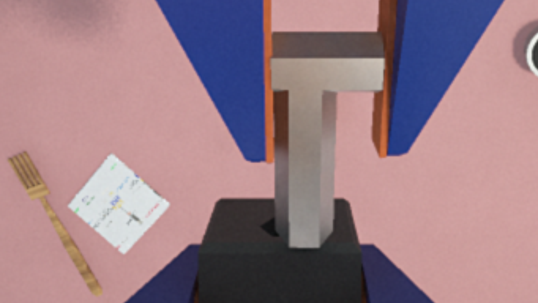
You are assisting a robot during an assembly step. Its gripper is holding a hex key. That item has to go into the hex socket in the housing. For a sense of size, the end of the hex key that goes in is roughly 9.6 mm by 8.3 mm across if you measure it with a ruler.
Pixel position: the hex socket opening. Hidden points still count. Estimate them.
(287, 226)
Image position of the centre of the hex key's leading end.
(304, 233)
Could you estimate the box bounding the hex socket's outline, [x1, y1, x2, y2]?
[260, 217, 313, 236]
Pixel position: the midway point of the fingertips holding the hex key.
(324, 150)
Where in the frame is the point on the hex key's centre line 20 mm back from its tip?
(304, 128)
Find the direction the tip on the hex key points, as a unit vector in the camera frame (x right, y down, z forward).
[0.00, 0.91, 0.41]
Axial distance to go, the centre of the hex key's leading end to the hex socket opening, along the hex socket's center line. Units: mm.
2 mm
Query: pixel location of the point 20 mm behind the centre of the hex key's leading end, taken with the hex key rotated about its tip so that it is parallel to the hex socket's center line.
(304, 116)
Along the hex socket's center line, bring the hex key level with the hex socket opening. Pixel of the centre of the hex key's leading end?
(304, 244)
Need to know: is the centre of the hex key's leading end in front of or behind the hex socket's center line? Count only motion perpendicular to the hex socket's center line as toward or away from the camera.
in front
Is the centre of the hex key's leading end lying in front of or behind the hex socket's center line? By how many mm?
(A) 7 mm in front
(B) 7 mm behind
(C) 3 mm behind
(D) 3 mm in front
A
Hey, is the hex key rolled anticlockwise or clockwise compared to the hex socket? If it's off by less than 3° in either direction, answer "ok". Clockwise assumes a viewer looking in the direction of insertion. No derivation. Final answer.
ok
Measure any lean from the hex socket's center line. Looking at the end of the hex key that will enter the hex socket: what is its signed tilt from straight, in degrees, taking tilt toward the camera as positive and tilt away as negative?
-15°
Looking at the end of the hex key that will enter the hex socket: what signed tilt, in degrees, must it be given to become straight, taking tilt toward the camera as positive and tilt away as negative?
15°
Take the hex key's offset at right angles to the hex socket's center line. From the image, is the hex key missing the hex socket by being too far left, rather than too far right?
No
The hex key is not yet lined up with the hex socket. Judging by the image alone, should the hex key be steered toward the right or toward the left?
Toward the left
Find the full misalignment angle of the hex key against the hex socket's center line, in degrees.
15°
